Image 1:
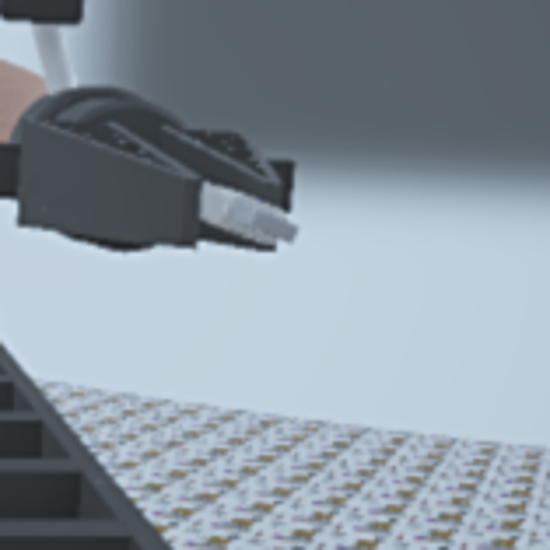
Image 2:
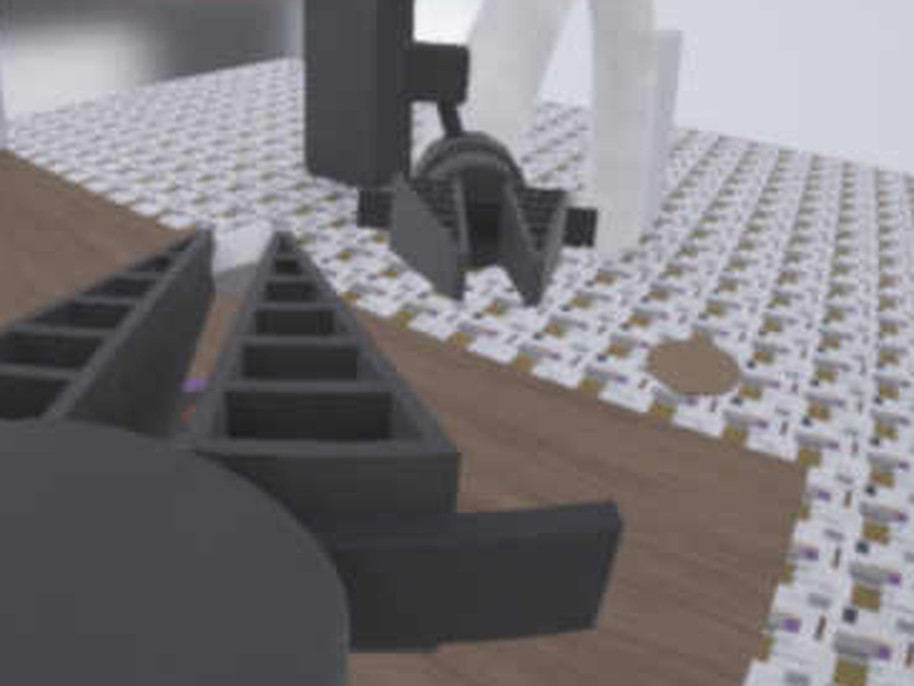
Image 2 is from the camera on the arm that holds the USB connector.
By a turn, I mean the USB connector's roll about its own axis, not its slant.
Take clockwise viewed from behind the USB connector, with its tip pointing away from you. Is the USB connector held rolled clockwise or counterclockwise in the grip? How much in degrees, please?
Counterclockwise, 19 deg
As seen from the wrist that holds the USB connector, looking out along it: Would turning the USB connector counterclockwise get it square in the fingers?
No
